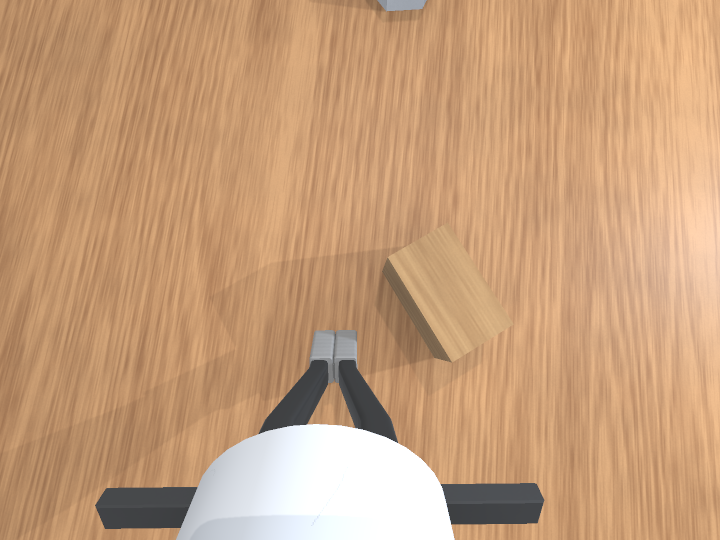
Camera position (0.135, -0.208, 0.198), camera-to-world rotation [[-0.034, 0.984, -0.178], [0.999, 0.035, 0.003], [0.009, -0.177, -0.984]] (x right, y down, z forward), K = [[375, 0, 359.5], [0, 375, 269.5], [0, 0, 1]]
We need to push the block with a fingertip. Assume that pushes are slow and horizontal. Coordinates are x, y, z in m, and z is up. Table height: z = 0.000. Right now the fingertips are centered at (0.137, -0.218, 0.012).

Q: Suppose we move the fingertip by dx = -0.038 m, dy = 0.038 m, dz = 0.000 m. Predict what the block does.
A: It slides, and turns clockwise by about 25° (seen from above).

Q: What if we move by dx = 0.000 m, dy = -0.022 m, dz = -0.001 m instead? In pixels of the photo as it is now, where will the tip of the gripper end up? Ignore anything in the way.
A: (291, 340)

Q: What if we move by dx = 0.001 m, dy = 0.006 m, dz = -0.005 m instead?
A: (349, 343)
